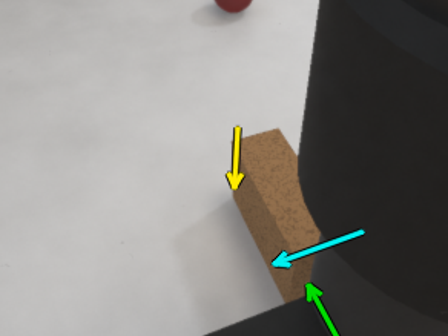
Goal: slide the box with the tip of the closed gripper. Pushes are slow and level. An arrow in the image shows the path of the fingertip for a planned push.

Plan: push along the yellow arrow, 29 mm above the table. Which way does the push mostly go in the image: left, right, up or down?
down

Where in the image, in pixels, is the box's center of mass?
[282, 214]

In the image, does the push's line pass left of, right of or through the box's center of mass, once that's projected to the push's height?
Left of it

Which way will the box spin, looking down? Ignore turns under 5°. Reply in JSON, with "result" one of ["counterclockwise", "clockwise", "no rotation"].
{"result": "counterclockwise"}
